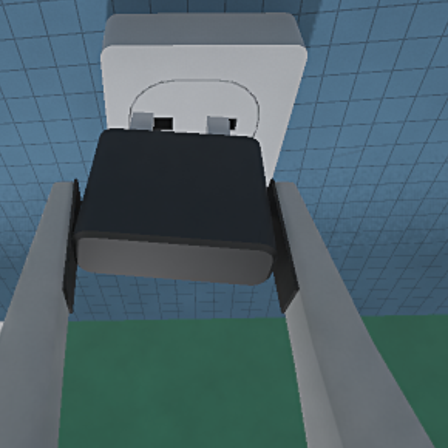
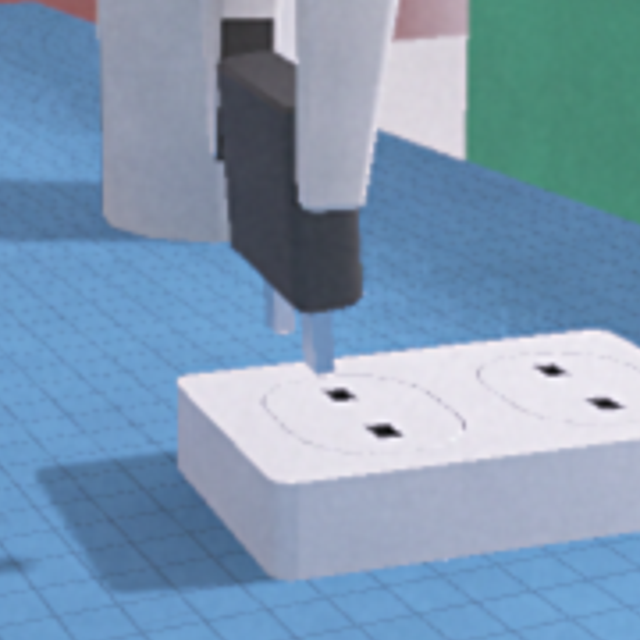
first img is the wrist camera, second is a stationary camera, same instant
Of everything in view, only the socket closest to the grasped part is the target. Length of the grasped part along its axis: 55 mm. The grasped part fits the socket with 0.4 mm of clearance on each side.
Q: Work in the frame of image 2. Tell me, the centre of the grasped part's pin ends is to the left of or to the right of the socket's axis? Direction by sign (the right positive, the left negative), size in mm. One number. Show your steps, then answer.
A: Tip at (299, 348), socket at (361, 412)
Gap along the axis ≈ 16.9 mm
Pushed straight in, it lands at (299, 430)
Its miss has a component of 61.8 px to the left
Scale that way ≈ 5.05 px/mm
Offset = 61.8 / 5.05 = 12.2 mm
Final answer: -12.2

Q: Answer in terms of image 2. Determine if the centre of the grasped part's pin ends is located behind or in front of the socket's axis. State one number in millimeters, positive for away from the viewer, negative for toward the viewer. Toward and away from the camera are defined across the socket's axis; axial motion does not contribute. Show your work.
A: Image 2: tip at (299, 348), socket at (361, 412)
Image 1: tip at (180, 119), socket at (193, 124)
Let g be the gap along the axis, d the offset away from image 2's camera, and s the offset to the right in image 2
s ≈ -12.2 mm
In image 2 it looks 11.9 mm out along the axis: 0.94 g + 0.35 d + 0.01 s = 11.9
In image 1 it looks -3.8 mm across the axis (right is positive): 0.87 d - 0.49 s = -3.8
Solving: g = 17.0 mm, d = -11.2 mm
Final answer: -11.2

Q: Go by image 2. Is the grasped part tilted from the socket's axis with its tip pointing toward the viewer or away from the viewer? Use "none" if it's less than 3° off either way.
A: Away
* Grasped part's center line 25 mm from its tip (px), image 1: (177, 172)
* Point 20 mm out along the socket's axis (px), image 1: (195, 164)
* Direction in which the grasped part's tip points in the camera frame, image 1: [0.10, -0.71, 0.70]
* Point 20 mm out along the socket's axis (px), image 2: (362, 317)
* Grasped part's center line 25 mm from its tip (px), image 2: (291, 228)
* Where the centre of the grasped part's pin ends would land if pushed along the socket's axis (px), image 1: (178, 85)

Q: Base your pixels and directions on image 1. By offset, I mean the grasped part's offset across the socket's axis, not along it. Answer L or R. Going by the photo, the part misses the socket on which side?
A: L

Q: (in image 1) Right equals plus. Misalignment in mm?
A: -4.1 mm
